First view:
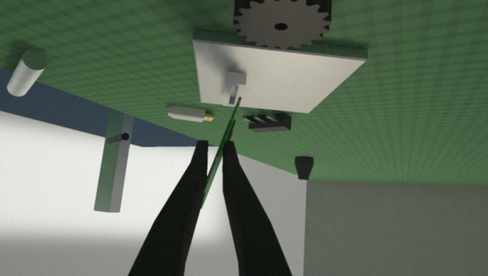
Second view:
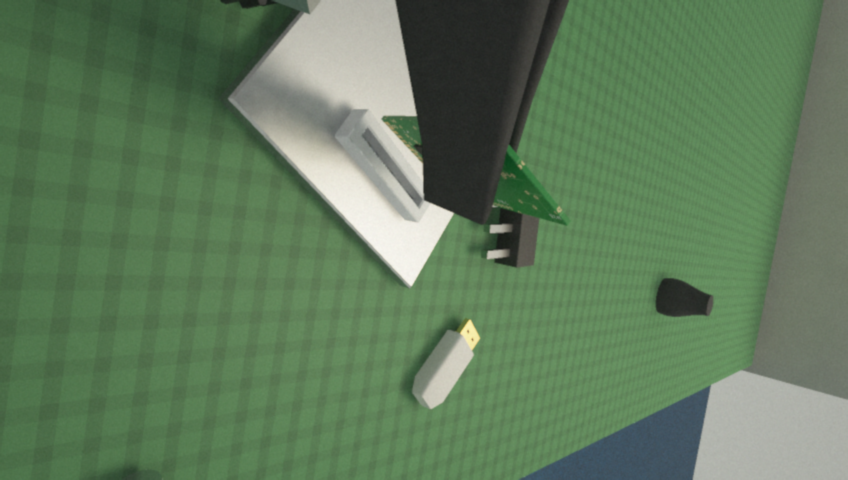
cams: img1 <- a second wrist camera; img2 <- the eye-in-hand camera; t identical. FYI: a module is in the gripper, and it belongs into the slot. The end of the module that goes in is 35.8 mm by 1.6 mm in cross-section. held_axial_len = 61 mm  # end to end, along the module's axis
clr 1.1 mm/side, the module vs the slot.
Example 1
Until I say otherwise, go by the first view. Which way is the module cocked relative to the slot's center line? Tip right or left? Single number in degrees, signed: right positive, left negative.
14.5
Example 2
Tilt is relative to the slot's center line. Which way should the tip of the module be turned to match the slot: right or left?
Left
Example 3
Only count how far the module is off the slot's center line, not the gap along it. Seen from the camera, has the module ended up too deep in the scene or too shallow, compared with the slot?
Too shallow
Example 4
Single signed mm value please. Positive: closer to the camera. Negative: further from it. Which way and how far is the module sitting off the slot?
4.5
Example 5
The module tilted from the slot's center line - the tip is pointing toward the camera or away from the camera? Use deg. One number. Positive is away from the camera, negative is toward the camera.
16.6
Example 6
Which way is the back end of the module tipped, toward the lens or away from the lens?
Toward the lens
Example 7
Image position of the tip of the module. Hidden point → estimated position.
(236, 112)
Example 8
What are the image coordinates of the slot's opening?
(233, 96)
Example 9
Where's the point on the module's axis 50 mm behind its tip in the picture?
(208, 182)
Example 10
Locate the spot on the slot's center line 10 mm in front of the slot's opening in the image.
(231, 110)
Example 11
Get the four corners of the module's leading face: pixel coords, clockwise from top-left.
(239, 96), (241, 97), (234, 125), (232, 125)
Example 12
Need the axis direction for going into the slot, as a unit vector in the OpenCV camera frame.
[0.08, -0.98, 0.20]
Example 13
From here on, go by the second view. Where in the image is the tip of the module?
(418, 156)
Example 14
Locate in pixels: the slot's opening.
(395, 169)
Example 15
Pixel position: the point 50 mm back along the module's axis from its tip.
(502, 170)
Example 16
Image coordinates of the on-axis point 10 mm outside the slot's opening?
(416, 172)
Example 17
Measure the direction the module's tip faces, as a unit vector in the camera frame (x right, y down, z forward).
[-0.43, -0.20, 0.88]
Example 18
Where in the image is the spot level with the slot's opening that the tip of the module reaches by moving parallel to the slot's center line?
(393, 154)
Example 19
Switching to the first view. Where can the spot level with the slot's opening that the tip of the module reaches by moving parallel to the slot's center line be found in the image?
(238, 94)
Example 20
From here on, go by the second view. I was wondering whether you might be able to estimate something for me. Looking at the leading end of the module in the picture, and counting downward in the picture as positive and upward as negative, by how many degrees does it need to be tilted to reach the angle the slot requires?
+2.6°
